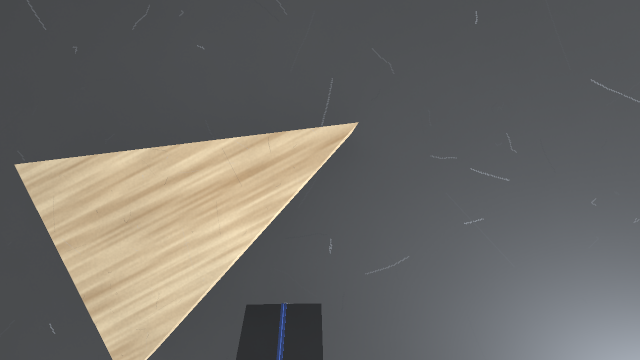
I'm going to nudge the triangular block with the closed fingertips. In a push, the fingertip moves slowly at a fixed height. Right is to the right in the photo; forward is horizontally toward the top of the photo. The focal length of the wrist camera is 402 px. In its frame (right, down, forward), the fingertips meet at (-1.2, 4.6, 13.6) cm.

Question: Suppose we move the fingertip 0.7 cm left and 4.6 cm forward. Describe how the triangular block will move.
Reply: It slides, and turns counterclockwise by about 30° (seen from above).

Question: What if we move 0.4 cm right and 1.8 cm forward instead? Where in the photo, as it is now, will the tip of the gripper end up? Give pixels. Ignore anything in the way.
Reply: (297, 262)

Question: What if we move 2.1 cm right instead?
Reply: (347, 315)
